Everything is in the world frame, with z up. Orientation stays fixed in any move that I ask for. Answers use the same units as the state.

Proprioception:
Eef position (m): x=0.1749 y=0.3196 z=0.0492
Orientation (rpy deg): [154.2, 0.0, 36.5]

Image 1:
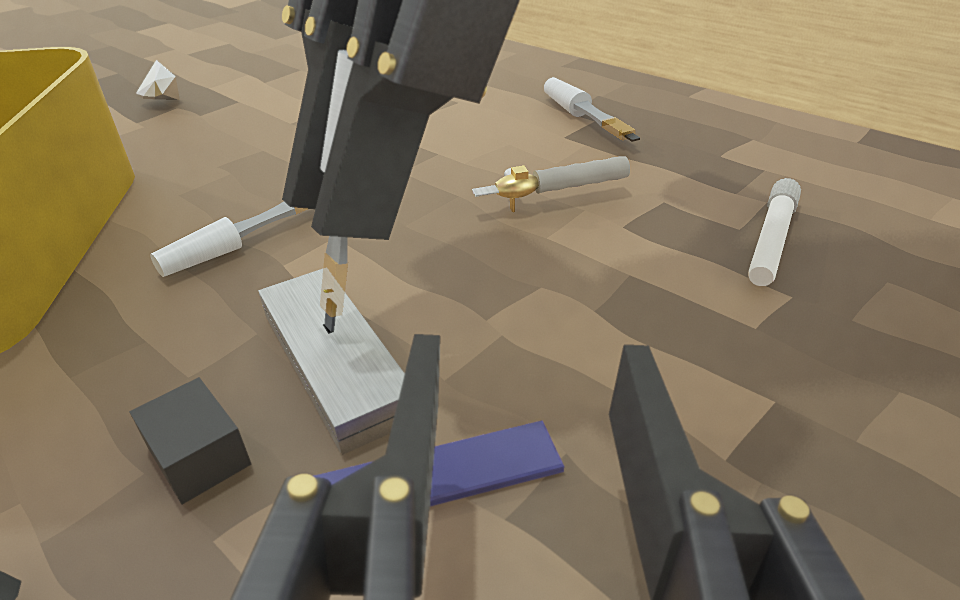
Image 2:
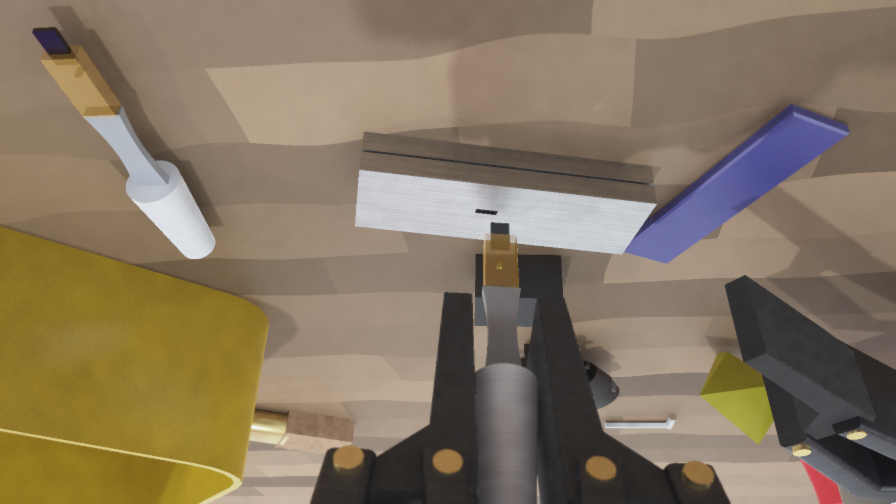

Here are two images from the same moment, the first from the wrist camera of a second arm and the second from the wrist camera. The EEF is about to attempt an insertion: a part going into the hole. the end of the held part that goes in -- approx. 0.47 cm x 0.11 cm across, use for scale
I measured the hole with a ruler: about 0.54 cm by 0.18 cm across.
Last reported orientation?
[154.2, 0.0, 36.5]

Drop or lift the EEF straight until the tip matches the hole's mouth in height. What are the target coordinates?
x=0.1749 y=0.3196 z=0.0463
